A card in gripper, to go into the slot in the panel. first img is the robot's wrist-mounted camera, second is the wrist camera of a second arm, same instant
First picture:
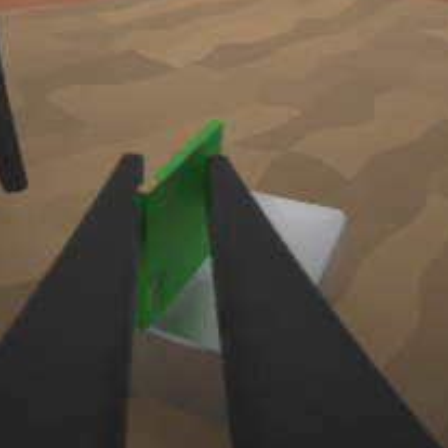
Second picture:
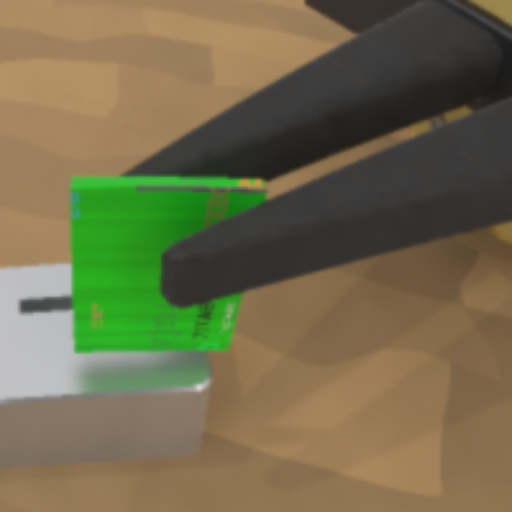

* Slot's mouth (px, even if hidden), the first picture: (256, 290)
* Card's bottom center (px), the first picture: (175, 288)
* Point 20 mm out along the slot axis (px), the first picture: (266, 210)
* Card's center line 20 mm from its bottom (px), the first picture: (180, 210)
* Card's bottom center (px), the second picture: (151, 347)
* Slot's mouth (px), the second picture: (93, 301)
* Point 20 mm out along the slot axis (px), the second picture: (86, 213)
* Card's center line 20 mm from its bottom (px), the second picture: (161, 253)
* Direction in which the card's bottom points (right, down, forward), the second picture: [-0.07, 0.58, 0.81]
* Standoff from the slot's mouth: 0.25 cm
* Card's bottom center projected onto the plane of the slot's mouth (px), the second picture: (151, 356)
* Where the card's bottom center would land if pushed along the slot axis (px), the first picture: (175, 298)
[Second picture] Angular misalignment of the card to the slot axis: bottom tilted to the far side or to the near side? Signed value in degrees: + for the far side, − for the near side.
-2.5
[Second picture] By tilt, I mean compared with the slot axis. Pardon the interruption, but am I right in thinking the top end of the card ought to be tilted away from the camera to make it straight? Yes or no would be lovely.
No
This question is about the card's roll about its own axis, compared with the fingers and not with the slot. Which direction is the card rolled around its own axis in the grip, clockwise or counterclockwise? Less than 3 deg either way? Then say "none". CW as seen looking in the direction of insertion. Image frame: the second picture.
Clockwise
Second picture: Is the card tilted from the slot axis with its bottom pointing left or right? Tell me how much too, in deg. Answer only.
2.9 deg left
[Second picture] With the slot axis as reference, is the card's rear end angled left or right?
Right
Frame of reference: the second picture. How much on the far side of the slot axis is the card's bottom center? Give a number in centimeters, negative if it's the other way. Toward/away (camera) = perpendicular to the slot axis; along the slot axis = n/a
-1.17
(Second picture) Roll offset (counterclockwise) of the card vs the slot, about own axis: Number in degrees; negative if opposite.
-1.2
